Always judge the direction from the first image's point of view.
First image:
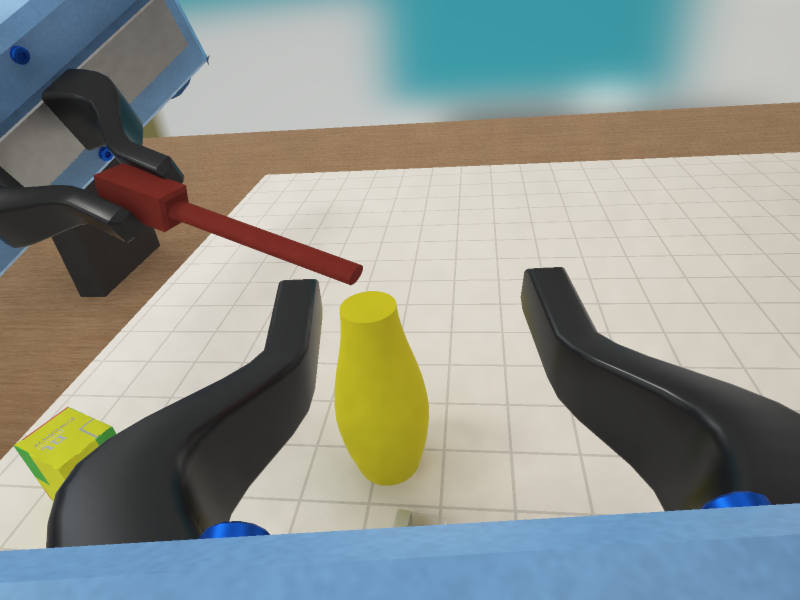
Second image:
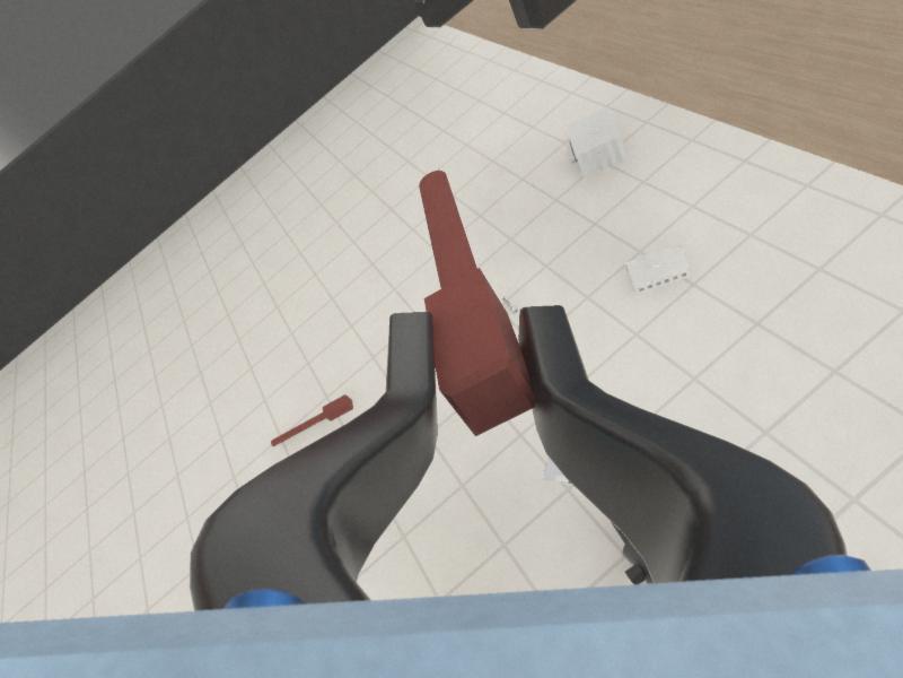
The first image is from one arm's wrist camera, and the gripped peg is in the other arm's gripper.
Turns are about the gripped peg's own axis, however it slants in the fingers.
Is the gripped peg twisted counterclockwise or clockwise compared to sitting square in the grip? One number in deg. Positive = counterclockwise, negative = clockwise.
-28
